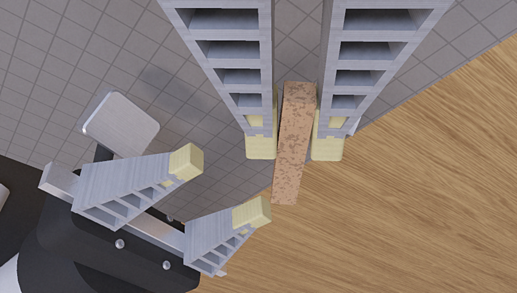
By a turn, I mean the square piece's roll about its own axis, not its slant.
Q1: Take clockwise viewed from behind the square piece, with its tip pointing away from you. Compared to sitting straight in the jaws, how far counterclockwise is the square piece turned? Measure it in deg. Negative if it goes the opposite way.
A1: 0

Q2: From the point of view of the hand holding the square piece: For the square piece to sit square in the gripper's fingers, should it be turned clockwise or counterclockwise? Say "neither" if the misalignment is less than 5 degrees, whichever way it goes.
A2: neither

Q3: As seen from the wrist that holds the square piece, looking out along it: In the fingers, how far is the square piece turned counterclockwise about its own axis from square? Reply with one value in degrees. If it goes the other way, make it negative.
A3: 0
